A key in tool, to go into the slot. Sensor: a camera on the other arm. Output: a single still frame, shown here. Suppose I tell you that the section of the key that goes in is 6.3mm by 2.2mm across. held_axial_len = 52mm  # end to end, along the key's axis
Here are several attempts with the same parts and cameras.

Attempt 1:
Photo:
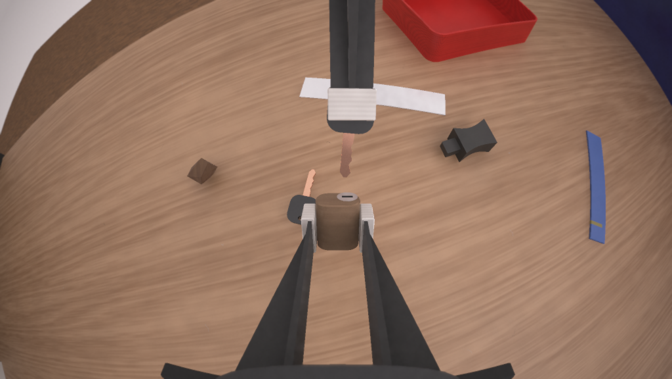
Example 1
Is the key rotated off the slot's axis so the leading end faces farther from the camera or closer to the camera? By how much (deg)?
0 degrees
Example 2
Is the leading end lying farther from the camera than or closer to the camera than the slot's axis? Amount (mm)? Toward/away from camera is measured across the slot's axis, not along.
3.0 mm farther
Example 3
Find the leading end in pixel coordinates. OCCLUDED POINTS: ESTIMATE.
(344, 176)
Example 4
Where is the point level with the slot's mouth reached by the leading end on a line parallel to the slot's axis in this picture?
(344, 194)
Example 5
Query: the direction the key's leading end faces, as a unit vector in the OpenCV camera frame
[-0.08, 0.92, 0.40]
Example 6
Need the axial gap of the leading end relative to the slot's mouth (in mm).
11.4

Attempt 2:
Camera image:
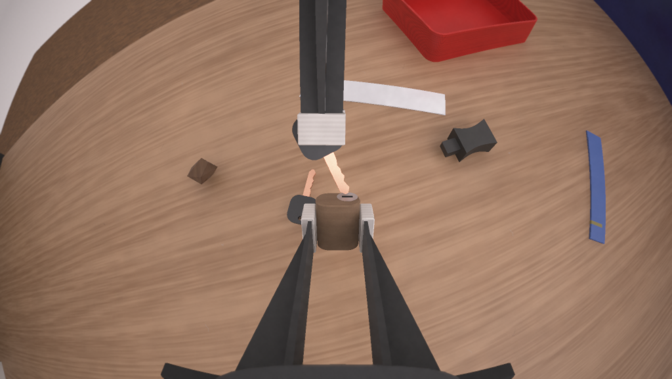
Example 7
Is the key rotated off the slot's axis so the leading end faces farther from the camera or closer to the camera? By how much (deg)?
0 degrees
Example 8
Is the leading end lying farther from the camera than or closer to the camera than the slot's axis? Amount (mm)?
2.8 mm farther
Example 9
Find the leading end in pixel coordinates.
(346, 192)
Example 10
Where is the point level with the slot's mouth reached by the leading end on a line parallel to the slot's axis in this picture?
(346, 194)
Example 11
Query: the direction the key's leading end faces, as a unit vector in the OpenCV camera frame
[0.41, 0.84, 0.35]
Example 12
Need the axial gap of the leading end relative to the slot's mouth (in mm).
1.1

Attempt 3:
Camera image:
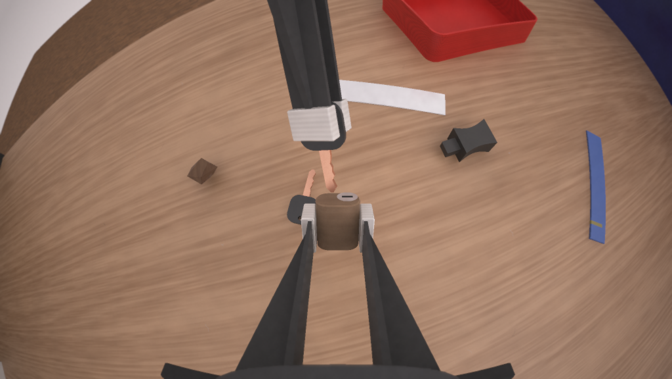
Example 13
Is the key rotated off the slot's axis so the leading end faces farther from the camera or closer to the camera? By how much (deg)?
4 degrees farther
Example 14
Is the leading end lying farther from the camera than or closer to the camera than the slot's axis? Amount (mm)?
0.7 mm closer
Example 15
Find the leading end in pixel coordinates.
(332, 191)
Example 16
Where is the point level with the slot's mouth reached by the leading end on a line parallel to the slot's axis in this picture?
(332, 197)
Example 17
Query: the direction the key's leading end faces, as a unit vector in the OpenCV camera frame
[0.16, 0.87, 0.46]
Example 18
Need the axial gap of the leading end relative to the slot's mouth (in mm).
3.7

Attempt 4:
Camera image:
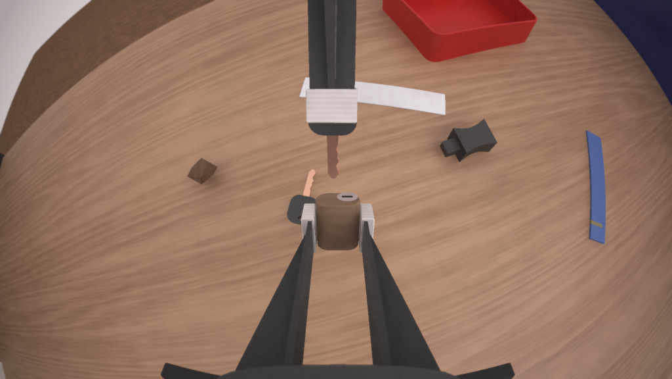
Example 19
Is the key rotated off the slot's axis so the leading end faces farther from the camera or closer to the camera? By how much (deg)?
7 degrees farther
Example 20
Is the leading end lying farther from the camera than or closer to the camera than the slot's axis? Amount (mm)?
1.3 mm farther
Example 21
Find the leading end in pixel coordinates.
(333, 177)
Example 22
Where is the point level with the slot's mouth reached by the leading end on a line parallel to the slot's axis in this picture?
(333, 195)
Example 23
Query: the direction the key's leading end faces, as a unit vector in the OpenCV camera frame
[0.01, 0.86, 0.51]
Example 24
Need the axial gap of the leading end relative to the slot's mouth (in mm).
11.5

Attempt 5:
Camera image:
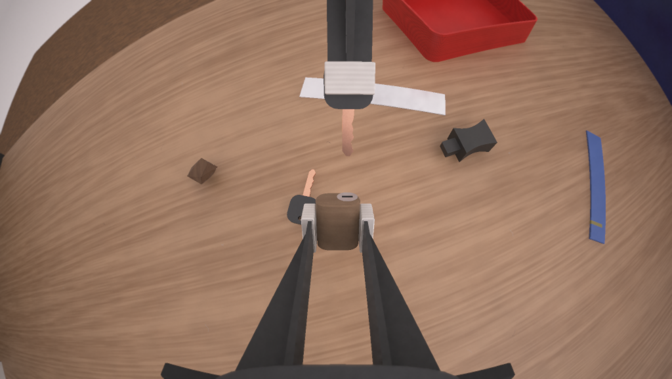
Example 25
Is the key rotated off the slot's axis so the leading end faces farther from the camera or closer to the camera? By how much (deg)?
0 degrees
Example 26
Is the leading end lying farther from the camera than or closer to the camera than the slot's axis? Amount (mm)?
0.0 mm
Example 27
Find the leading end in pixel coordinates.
(347, 155)
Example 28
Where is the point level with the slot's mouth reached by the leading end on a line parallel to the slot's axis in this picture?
(347, 196)
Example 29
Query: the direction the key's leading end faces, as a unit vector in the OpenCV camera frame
[0.00, 0.92, 0.40]
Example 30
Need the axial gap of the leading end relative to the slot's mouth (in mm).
25.0

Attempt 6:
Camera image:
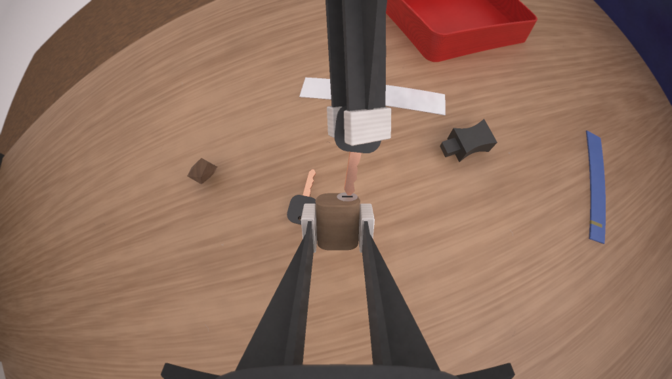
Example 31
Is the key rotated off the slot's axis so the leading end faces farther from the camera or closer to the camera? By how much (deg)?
1 degree closer
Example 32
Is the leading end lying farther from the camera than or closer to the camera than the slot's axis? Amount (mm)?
0.7 mm closer
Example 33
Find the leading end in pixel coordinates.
(348, 194)
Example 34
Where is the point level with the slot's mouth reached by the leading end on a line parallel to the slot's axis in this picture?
(348, 197)
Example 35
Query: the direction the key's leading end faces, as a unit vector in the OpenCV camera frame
[-0.13, 0.91, 0.39]
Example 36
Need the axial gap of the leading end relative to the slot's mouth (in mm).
1.7

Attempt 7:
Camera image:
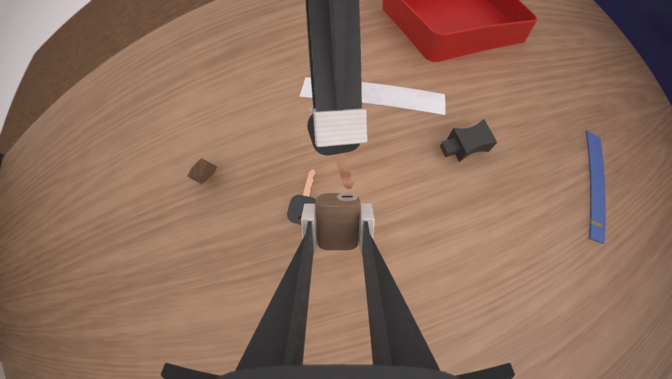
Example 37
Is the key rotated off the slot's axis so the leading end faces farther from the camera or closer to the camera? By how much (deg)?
17 degrees farther
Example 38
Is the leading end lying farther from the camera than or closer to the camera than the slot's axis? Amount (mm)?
5.0 mm farther
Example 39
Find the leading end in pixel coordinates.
(349, 188)
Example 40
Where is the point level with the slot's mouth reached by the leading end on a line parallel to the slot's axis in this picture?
(349, 193)
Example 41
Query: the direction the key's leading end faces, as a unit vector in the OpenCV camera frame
[0.23, 0.75, 0.63]
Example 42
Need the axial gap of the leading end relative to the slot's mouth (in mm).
3.4

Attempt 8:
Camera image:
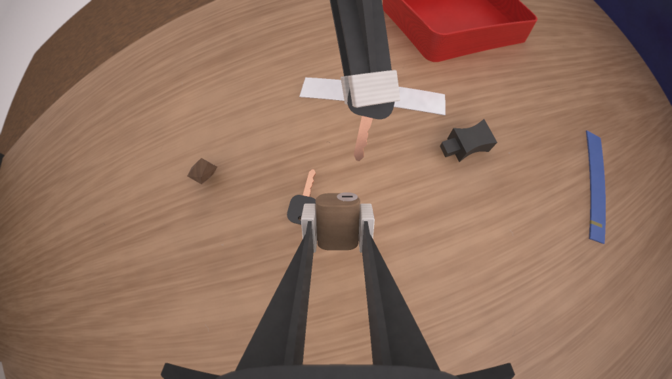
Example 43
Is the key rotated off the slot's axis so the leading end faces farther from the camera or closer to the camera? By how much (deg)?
1 degree closer
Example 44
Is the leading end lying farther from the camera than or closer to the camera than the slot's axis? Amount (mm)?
6.7 mm farther
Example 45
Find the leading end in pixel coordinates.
(357, 160)
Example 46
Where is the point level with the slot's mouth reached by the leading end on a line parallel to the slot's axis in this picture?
(357, 192)
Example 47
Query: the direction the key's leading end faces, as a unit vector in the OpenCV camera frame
[-0.19, 0.90, 0.39]
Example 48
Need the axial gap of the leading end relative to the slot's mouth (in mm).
20.4
